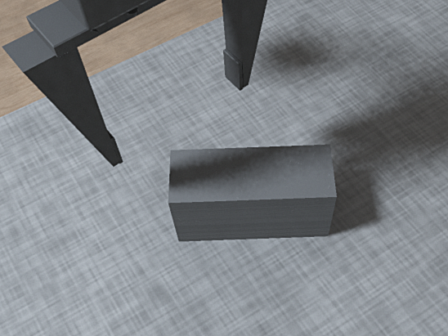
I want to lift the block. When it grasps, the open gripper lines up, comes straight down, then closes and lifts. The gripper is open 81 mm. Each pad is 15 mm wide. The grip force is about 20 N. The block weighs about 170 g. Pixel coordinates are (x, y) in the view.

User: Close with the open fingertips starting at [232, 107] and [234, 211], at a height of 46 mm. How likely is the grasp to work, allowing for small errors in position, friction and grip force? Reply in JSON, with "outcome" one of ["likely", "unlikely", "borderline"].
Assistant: {"outcome": "borderline"}
